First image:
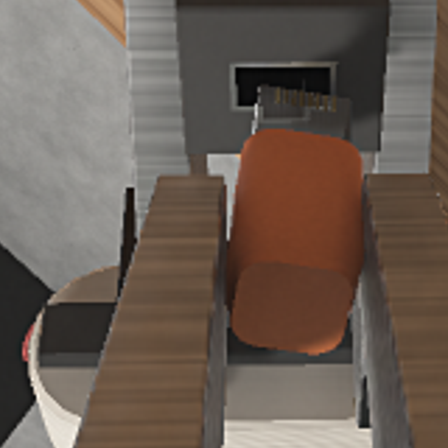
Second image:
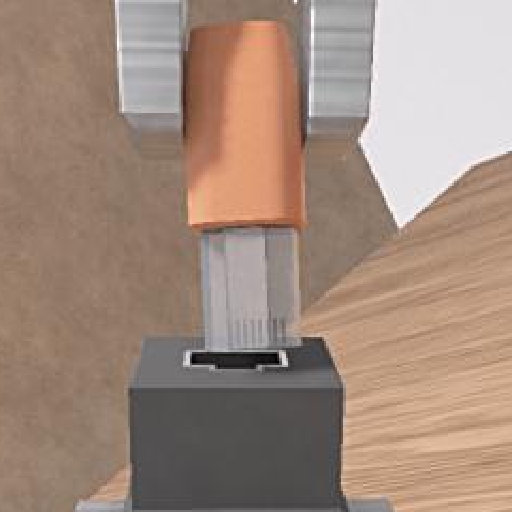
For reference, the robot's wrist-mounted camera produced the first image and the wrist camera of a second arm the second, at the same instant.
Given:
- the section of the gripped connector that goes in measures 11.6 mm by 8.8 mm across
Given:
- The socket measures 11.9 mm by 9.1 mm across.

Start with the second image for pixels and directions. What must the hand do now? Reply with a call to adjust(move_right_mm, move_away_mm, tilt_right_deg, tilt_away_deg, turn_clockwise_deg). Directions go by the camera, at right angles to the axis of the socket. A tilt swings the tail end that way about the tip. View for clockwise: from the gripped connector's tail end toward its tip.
adjust(-2.4, 2.8, 3, -14, -9)
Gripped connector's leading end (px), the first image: [301, 113]
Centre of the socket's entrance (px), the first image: [283, 86]
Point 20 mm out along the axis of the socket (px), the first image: [284, 205]
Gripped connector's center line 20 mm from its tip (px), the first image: [297, 202]
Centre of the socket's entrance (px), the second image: [235, 358]
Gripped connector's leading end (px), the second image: [254, 349]
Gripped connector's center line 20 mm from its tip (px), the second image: [247, 190]
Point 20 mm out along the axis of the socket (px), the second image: [235, 203]
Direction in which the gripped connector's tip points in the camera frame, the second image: [0.04, 1.00, 0.08]
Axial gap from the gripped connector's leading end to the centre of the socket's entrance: 2 mm
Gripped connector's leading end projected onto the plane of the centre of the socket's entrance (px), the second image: [254, 364]
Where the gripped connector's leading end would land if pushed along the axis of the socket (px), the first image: [301, 102]
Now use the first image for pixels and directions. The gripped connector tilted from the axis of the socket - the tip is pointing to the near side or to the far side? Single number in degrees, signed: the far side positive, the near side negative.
14
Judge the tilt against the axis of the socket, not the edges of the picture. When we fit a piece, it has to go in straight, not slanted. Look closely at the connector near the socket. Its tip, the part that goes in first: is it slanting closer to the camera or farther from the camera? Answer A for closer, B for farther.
B
